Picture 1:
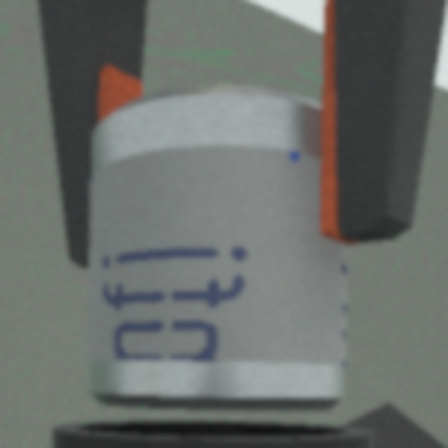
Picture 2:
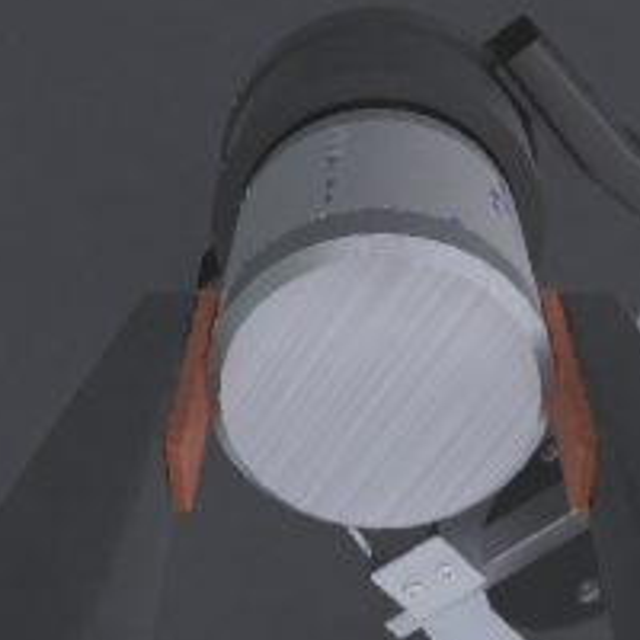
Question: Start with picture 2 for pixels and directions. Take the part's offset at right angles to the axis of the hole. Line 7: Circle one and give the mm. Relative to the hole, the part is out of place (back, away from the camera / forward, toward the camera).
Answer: Forward, toward the camera, 0.9 mm

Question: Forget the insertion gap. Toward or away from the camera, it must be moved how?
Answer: Away from the camera
